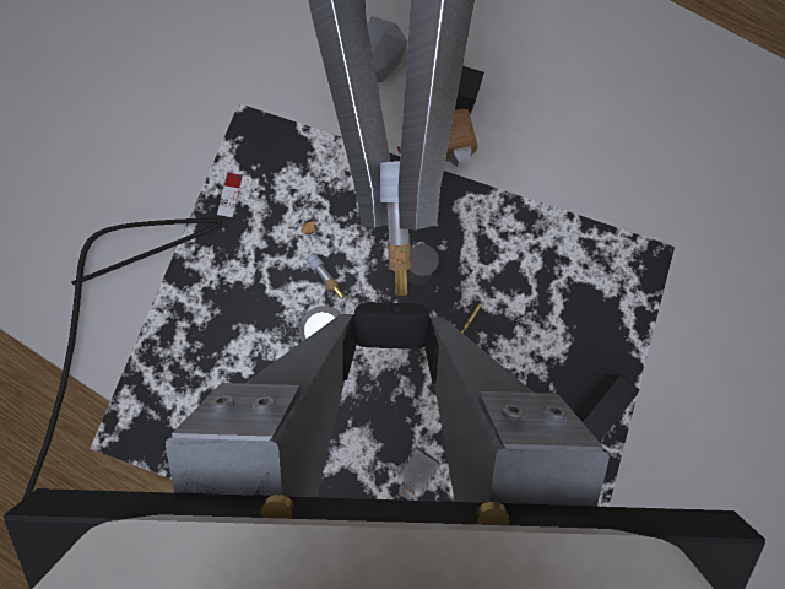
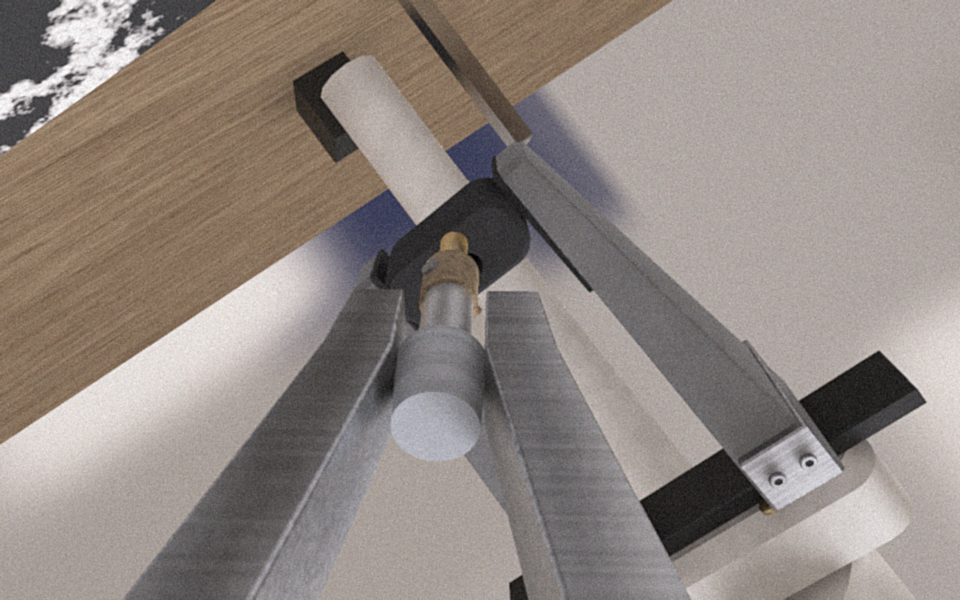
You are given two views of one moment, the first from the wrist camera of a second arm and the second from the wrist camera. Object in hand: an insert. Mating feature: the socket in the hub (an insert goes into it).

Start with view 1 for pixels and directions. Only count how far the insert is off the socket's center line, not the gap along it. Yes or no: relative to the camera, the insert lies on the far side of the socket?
Yes
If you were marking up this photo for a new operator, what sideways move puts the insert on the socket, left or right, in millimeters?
Left, 2.3 mm
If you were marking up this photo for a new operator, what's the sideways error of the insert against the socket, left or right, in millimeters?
Right, 2.3 mm
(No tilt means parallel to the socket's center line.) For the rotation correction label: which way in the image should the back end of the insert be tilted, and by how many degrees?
Right, 4.9°
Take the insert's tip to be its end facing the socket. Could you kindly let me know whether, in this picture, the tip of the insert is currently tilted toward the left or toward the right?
The tip is tilted toward the right.
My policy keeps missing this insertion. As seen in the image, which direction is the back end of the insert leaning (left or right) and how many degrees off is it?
Left, 4.9 degrees
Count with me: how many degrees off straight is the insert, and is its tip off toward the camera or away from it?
1.5 degrees, away from the camera.
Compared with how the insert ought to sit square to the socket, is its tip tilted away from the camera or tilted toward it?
Away from the camera
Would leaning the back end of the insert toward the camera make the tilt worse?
Yes
